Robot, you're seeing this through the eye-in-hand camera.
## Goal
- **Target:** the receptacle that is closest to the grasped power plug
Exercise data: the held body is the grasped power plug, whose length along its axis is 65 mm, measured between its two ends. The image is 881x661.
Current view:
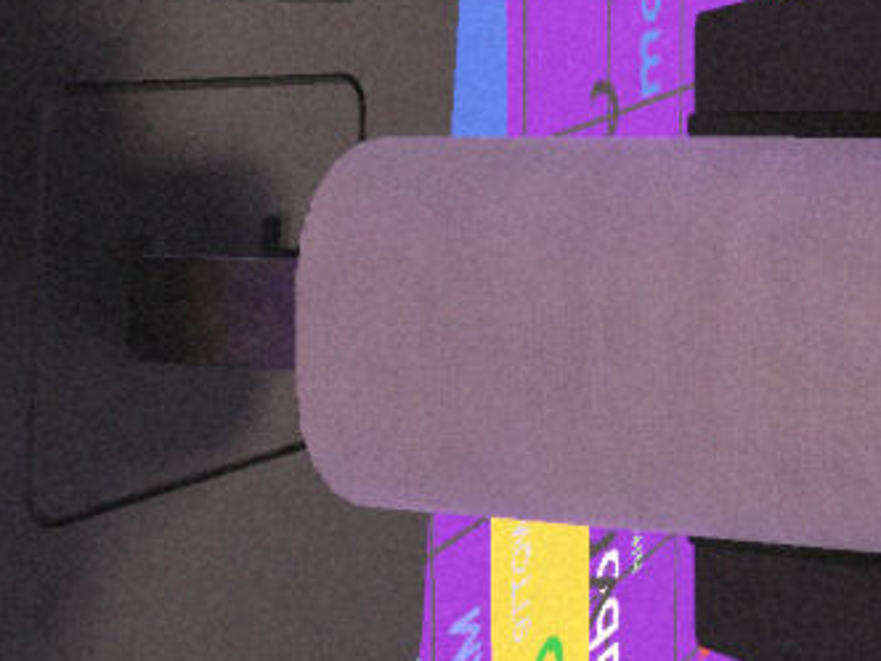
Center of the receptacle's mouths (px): [213, 281]
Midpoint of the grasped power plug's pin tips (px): [215, 301]
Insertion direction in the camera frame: [-0.94, -0.10, 0.33]
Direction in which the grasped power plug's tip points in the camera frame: [-0.91, 0.00, 0.41]
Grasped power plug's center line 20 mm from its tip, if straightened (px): [496, 342]
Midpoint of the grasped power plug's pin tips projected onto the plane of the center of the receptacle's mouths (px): [202, 299]
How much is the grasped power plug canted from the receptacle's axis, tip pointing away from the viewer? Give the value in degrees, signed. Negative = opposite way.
5.8
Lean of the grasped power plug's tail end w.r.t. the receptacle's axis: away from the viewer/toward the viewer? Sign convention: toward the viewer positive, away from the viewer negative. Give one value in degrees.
5.8
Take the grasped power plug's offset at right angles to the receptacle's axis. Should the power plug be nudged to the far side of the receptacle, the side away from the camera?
Yes
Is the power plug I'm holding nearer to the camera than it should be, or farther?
It's nearer than it should be.
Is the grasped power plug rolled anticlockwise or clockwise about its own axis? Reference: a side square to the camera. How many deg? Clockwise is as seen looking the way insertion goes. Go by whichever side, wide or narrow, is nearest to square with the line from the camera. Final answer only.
Anticlockwise, 5.3°
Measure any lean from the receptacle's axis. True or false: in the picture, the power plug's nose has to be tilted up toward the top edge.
True
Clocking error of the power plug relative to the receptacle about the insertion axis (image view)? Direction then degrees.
CW 3.0 deg
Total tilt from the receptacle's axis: 7.5°
